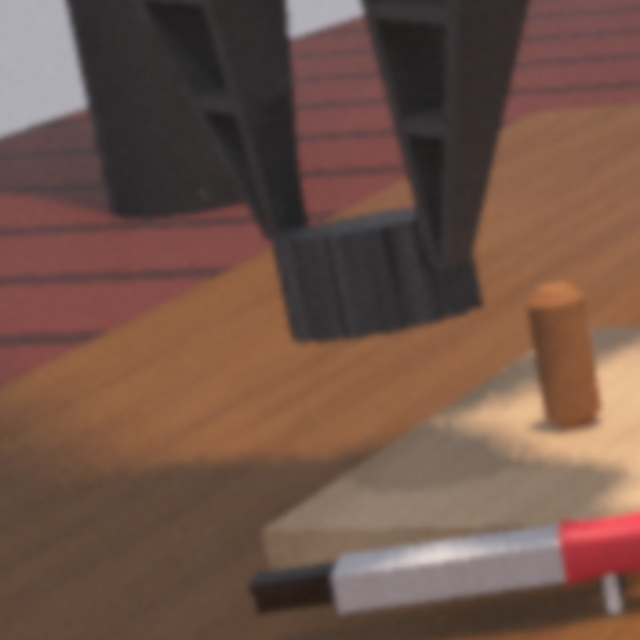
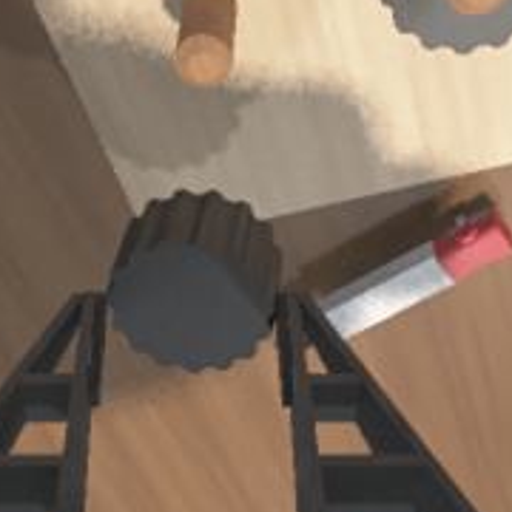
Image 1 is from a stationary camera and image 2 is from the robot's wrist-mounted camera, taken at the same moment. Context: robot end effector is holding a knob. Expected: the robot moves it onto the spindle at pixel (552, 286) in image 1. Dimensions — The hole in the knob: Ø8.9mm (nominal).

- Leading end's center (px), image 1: (388, 322)
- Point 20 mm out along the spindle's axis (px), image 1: (530, 152)
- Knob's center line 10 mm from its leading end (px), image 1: (374, 250)
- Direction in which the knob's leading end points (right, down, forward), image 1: [0.16, 0.97, 0.18]
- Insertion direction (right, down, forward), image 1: [0.12, 0.95, 0.28]
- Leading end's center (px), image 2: (202, 256)
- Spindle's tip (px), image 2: (202, 68)
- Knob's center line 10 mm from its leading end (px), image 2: (192, 294)
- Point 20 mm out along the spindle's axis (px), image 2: (192, 146)
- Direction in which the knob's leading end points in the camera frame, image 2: [0.16, -0.66, 0.74]
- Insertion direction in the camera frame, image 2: [0.07, -0.70, 0.71]
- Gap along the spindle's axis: 3.7 mm
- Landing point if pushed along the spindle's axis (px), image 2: (203, 242)
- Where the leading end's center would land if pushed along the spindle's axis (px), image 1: (393, 348)

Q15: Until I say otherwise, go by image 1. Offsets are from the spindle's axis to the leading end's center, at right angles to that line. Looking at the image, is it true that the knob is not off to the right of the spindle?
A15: Yes

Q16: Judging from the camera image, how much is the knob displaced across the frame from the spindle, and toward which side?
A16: 23.4 mm toward the left

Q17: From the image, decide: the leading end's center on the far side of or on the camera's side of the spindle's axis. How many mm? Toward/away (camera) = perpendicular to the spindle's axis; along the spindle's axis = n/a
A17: 22.2 mm to the camera's side

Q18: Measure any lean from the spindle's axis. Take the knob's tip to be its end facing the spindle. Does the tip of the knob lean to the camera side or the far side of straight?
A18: It leans to the camera side, by 5.8°.

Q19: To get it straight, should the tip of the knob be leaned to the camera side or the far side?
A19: Lean it 5.8° to the far side.
